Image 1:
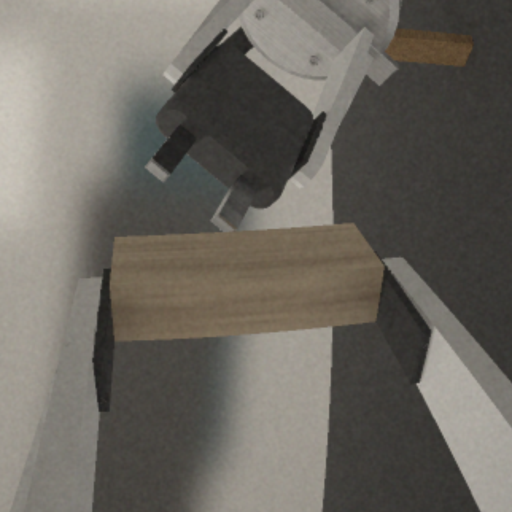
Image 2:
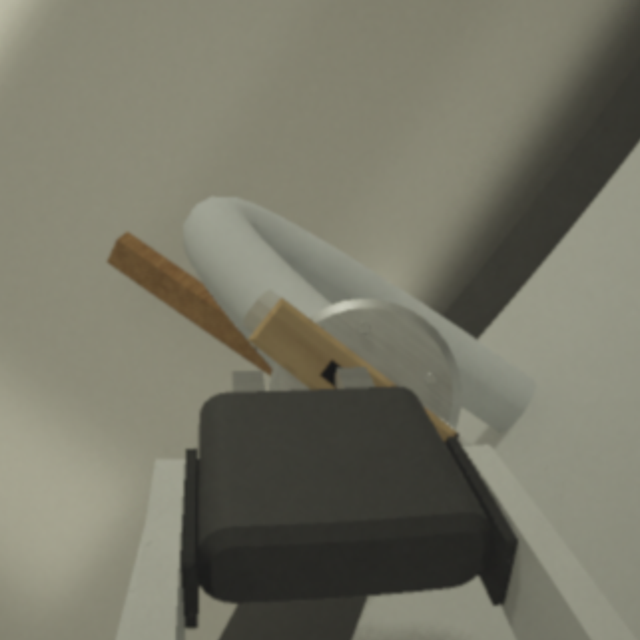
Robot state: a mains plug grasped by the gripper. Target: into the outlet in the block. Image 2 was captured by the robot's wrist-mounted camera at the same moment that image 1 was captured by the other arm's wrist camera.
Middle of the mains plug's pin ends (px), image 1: (190, 199)
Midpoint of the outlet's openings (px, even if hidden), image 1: (265, 251)
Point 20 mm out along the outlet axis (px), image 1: (251, 215)
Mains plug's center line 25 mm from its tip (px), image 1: (223, 148)
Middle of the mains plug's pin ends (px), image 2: (299, 376)
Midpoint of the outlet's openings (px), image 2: (373, 404)
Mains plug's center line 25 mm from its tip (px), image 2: (314, 433)
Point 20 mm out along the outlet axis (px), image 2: (373, 403)
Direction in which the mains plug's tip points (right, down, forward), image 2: [-0.04, -0.29, 0.96]
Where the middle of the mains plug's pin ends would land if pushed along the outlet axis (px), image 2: (308, 381)
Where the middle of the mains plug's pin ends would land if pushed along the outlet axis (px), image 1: (196, 235)
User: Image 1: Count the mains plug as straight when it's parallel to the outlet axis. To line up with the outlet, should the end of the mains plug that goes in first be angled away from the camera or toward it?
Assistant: toward
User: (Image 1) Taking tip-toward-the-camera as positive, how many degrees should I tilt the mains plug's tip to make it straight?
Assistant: 7 degrees
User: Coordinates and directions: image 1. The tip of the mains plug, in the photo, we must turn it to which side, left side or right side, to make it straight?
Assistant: right
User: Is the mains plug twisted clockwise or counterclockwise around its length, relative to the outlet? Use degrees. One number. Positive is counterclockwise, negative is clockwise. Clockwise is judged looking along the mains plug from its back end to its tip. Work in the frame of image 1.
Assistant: 37
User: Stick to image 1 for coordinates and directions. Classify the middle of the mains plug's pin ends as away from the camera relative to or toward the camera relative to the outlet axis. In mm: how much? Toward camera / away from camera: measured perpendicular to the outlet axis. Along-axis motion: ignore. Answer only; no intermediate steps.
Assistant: 8.9 mm toward
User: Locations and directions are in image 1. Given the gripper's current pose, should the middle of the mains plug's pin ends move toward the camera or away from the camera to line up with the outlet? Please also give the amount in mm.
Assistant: 8.9 mm away
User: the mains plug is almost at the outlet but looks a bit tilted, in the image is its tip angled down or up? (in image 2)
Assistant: its tip is angled up.
